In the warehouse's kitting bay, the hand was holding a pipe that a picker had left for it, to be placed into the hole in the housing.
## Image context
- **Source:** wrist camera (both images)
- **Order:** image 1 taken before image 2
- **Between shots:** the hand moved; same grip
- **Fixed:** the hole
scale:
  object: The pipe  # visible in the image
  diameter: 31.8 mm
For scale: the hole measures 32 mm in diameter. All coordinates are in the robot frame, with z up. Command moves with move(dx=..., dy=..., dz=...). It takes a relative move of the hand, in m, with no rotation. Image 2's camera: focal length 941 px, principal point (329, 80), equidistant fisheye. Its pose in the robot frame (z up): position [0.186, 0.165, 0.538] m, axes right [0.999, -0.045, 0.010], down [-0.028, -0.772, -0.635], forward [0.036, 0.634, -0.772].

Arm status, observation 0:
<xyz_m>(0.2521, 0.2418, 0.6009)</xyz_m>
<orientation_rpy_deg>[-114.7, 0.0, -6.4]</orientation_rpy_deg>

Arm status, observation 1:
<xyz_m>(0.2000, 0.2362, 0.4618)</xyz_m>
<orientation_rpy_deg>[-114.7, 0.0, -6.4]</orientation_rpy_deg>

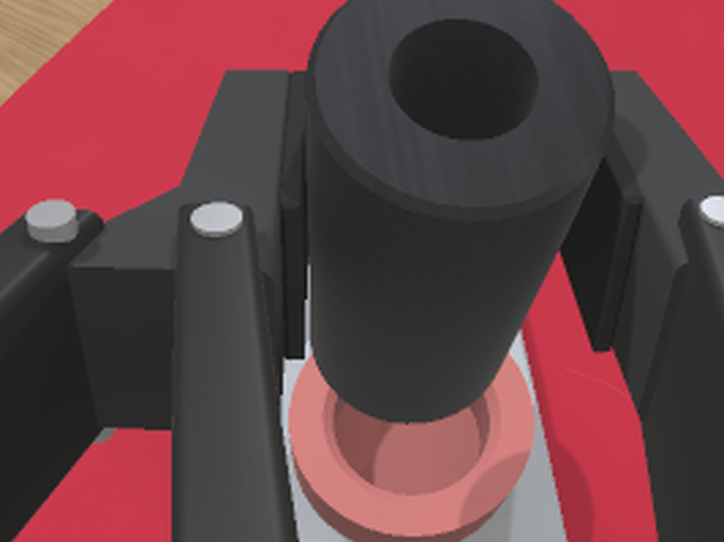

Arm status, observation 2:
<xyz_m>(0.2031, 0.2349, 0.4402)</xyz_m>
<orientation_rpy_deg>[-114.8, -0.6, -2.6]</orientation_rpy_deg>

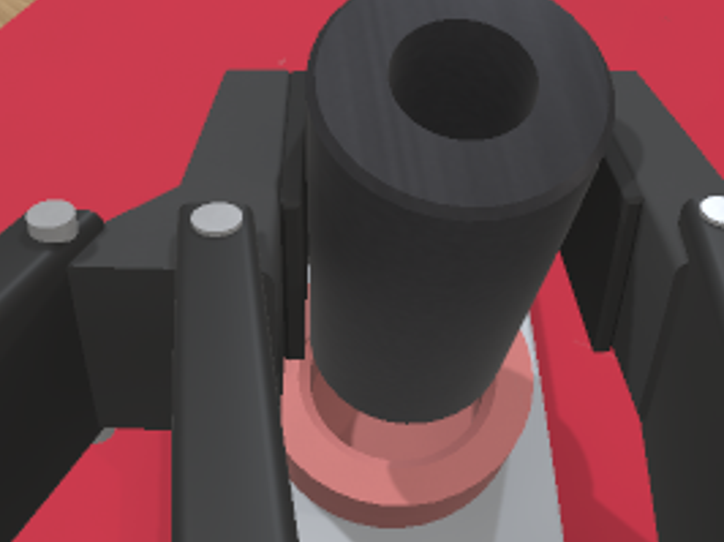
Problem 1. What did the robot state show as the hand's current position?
(0.2031, 0.2349, 0.4402)
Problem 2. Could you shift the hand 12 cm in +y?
move(dx=0.0000, dy=0.1200, dz=0.0000)
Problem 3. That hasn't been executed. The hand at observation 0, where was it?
(0.2521, 0.2418, 0.6009)
